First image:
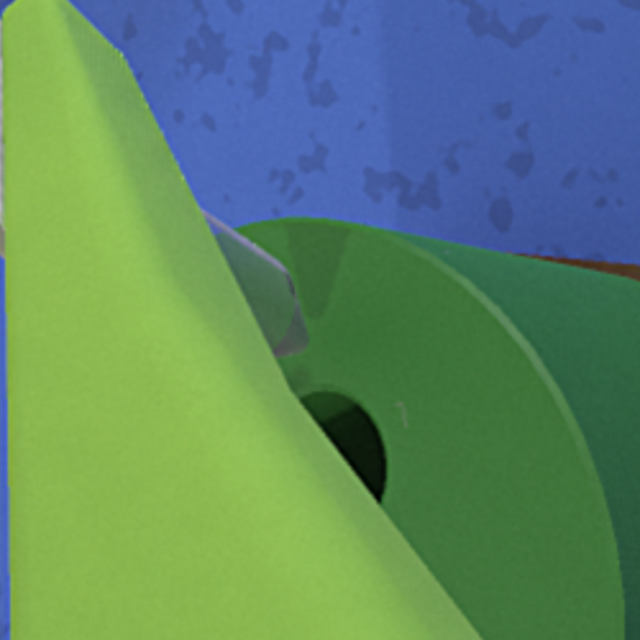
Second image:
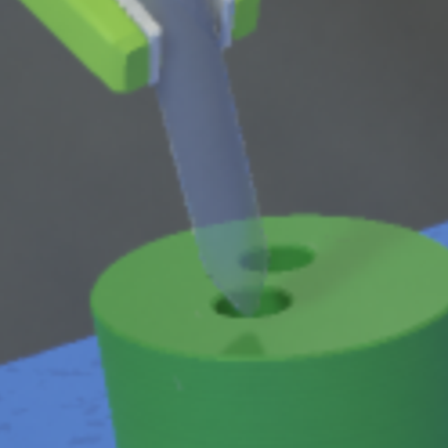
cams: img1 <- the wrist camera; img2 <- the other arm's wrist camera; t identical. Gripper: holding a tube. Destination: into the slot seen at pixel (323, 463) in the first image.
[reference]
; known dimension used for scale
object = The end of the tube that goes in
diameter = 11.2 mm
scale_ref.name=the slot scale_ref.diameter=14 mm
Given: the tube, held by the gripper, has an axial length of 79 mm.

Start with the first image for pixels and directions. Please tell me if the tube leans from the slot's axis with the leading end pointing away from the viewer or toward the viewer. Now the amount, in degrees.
away, 4 degrees
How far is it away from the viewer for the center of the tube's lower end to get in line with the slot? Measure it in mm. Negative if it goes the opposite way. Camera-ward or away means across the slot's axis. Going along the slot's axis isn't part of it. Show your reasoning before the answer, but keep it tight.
The first image: leading end at x=297, y=340, slot at x=323, y=463
The second image: leading end at x=249, y=311, slot at x=252, y=301
Let g be the gap along the axis, d the offset away from the first image's camera, and s the offset downward in the first image
s ≈ -11.6 mm
In the first image it looks 2.2 mm out along the axis: 0.57 g + 0.82 d + 0.05 s = 2.2
In the second image it looks -1.6 mm out along the axis: 0.93 g - 0.07 d + 0.37 s = -1.6
Solving: g = 3.0 mm, d = 1.3 mm
Answer: -1.3
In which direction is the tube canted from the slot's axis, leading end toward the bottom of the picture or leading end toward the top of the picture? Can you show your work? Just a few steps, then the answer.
Leading end at x=297, y=340
10 mm back along its center line: x=245, y=307
If it were straight, that would be at x=237, y=333
The difference has a component of 26.2 px toward the top of the picture
At about 10.58 px/mm, that's 26.2 / 10.58 = 2.5 mm
Its back end leans asin(2.5 / 10) = 14° that way, so its leading end points toward the bottom of the picture
Answer: down
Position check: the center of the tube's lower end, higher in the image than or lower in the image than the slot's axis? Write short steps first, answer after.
Leading end at x=297, y=340, slot at x=323, y=463
Gap along the axis ≈ 3.0 mm
Pushed straight in, it lands at x=314, y=342
Its miss has a component of 120.3 px toward the top of the picture
Scale that way ≈ 10.34 px/mm
Offset = 120.3 / 10.34 = 11.6 mm
Answer: higher
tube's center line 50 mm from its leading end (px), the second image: x=180, y=38
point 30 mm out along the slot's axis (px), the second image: x=233, y=133
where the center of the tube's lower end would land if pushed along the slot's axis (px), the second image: x=250, y=327
